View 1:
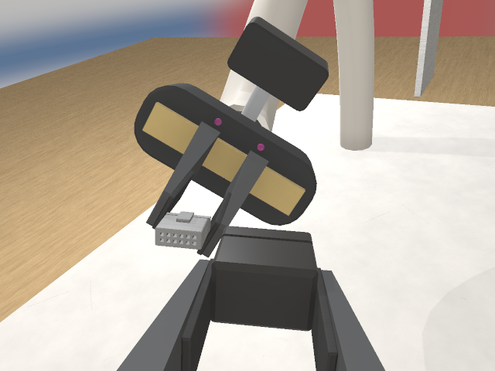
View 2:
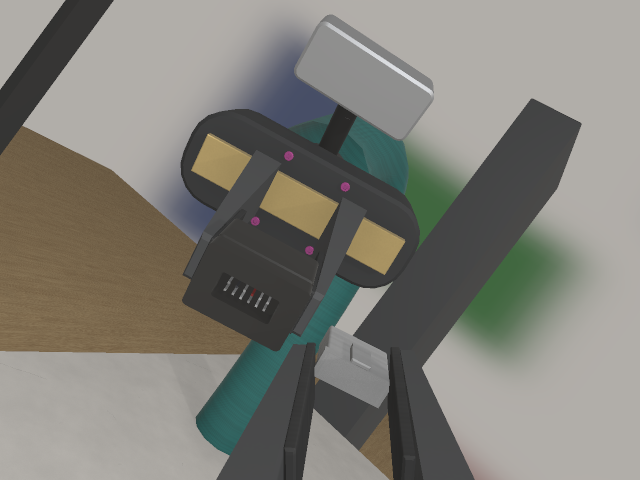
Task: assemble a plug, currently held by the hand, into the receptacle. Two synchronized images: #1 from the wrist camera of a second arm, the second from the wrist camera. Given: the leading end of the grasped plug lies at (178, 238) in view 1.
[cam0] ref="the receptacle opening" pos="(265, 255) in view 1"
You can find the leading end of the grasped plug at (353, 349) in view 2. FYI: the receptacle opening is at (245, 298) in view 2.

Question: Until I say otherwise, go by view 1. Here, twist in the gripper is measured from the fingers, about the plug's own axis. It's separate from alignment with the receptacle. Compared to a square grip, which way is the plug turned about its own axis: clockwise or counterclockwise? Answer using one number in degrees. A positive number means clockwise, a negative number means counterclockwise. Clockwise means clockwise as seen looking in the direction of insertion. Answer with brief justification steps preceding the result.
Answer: Across its leading end, its midline runs from (154, 236) to (201, 241)
Square in the fingers, that would run from (157, 227) to (198, 250)
So it's rolled about 26° clockwise
So: 26

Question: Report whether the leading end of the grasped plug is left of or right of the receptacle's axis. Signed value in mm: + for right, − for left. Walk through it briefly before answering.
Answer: Leading end at (178, 238), receptacle at (265, 255)
Gap along the axis ≈ 2.2 mm
Pushed straight in, it lands at (176, 241)
Its miss has a component of 89.1 px left
Scale that way ≈ 2.69 px/mm
Offset = 89.1 / 2.69 = 33.1 mm
So: -33.1

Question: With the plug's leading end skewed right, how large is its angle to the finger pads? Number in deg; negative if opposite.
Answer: 0
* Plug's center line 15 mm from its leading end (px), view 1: (186, 223)
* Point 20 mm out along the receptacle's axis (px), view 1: (267, 234)
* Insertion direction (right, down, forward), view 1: [-0.08, 0.28, -0.96]
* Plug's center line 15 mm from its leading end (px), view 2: (351, 377)
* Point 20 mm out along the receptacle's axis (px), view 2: (226, 330)
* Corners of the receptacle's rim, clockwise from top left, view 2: (221, 271), (281, 302), (268, 325), (209, 294)
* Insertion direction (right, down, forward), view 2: [0.08, -0.28, 0.96]
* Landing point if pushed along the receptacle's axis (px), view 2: (353, 345)
